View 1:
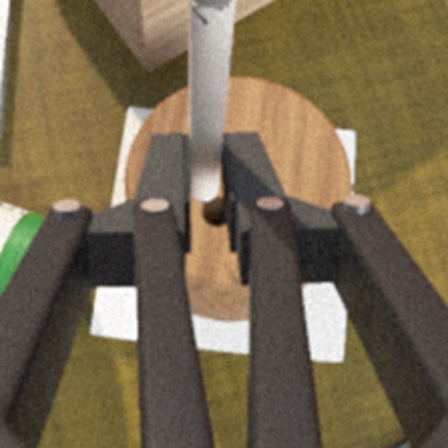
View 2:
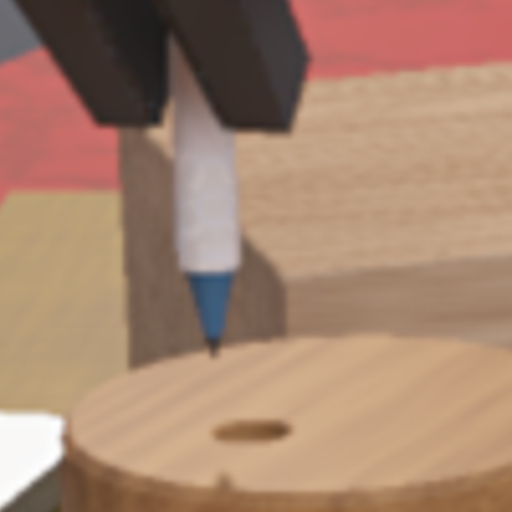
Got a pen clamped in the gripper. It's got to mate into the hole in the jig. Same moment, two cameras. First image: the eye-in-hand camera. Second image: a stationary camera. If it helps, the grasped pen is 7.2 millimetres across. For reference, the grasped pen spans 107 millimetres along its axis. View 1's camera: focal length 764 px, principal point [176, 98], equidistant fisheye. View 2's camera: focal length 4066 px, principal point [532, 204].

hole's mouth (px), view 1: [217, 211]
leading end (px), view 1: [203, 202]
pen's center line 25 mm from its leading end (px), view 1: [204, 167]
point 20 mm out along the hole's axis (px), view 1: [220, 186]
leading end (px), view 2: [214, 358]
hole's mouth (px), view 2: [252, 431]
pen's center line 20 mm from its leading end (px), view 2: [206, 190]
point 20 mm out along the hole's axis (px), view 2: [244, 264]
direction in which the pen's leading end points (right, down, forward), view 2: [0.03, 0.97, 0.24]
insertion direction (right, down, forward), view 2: [0.03, 0.97, 0.24]
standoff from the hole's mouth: 8.7 mm
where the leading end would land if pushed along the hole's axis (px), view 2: [217, 430]
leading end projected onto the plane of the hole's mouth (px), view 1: [202, 213]

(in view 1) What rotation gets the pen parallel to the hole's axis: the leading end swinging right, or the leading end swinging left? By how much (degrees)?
0.0 degrees

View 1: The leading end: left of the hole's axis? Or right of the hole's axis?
left

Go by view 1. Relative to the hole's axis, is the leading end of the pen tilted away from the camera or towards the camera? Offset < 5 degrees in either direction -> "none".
none

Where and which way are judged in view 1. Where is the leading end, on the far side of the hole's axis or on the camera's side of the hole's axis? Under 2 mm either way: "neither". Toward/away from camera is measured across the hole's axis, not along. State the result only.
neither

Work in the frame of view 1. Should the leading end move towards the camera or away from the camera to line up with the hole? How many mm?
0.8 mm away
